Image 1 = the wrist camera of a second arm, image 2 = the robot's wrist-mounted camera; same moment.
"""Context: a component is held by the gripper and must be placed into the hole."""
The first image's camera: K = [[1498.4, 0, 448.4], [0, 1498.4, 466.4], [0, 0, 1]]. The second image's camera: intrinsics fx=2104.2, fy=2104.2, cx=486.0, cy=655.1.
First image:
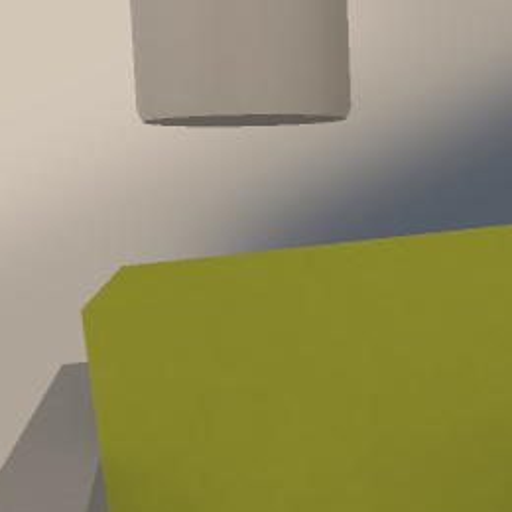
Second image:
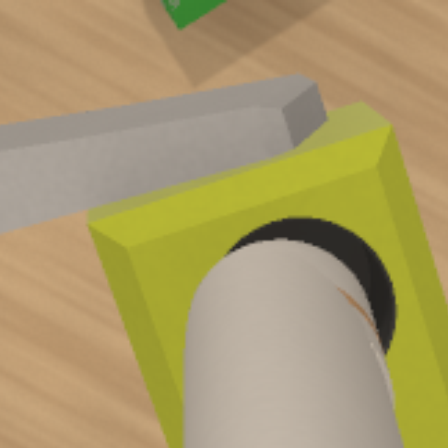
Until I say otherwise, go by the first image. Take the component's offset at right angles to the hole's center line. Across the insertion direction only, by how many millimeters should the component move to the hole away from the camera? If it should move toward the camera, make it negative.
+2.1 mm

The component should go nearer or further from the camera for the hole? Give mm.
Further, 2.1 mm.

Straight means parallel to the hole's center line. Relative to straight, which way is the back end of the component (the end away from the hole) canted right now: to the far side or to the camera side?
Camera side

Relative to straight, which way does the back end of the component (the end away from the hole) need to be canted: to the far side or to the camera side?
Far side

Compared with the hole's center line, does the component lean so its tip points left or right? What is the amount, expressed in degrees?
Left, 4°

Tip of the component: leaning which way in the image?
Left

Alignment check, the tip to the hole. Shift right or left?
Right

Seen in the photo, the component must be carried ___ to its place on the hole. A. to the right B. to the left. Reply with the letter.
A
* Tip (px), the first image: [245, 120]
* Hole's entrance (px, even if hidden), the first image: [280, 256]
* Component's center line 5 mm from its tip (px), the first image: [241, 40]
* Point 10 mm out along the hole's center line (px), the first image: [261, 103]
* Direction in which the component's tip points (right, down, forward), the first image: [0.03, 0.98, 0.17]
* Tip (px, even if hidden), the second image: [280, 328]
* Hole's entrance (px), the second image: [302, 313]
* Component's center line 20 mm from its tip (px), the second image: [292, 413]
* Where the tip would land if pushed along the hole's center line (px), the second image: [272, 307]
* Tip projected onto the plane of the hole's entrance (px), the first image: [261, 256]

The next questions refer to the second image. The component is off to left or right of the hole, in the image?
Left

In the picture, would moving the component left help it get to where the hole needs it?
No
